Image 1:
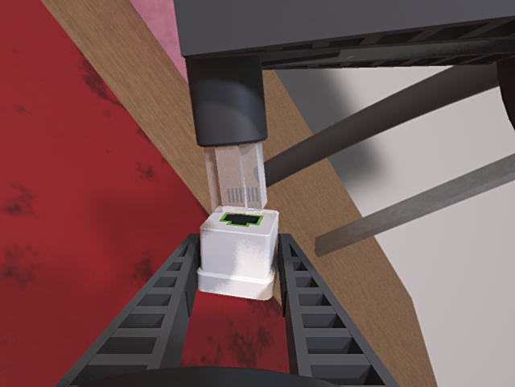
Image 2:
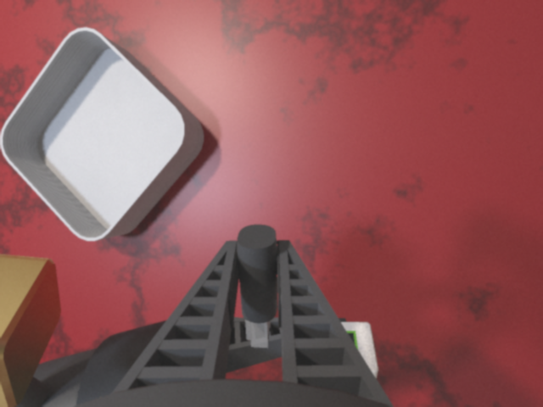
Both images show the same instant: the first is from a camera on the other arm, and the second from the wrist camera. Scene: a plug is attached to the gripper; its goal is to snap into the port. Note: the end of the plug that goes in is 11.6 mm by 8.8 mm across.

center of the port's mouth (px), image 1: (241, 218)
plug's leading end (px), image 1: (240, 207)
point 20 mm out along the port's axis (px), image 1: (242, 163)
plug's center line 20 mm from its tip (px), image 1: (230, 119)
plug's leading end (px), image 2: (261, 336)
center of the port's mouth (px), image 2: (347, 344)
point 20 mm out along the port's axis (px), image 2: (349, 317)
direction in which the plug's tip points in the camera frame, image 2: [0.02, 0.88, 0.48]
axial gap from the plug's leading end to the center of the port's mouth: 18 mm
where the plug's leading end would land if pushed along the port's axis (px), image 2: (265, 359)
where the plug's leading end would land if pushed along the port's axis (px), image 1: (239, 274)

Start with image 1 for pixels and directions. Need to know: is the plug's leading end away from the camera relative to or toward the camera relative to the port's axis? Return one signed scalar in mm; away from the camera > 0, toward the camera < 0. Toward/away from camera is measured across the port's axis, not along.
-37

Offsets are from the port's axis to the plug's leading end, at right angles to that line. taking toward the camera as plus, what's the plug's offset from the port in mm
+37 mm

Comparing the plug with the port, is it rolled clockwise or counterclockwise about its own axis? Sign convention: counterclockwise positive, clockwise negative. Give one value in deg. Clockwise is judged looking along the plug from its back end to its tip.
0

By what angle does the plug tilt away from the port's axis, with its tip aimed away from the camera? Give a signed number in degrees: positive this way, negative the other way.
-5

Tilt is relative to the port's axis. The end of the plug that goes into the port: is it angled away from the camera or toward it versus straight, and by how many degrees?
Toward the camera, 5°

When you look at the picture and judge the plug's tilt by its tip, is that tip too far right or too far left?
The tip is too far right.

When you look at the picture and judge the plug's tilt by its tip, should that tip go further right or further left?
The tip should go further left.

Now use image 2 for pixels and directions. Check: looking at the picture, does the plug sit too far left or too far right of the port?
Too far left
